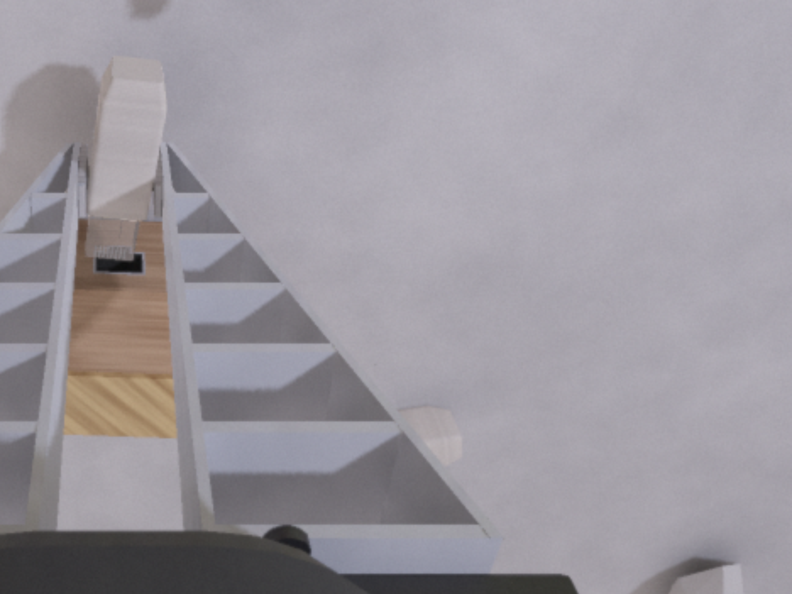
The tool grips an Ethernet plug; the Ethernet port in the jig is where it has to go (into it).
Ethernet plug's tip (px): [109, 249]
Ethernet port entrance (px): [119, 262]
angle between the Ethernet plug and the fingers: 87.8 deg
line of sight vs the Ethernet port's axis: 47.0 deg
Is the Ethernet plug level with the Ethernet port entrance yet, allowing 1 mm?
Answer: no
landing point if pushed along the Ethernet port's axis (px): [107, 271]
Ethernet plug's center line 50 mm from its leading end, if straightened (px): [119, 69]
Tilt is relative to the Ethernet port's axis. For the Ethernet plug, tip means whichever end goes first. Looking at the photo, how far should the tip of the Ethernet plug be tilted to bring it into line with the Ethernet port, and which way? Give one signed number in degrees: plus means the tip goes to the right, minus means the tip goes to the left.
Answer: 4.2°
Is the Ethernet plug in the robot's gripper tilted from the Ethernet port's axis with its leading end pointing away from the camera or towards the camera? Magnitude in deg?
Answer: away, 1.1 deg
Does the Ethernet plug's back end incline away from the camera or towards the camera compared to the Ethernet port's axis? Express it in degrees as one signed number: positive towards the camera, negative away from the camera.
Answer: 1.1
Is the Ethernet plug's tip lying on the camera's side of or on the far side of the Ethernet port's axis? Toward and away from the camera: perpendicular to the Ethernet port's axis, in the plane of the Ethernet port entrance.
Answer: camera's side
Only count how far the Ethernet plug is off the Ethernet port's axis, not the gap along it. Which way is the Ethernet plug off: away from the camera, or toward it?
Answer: toward
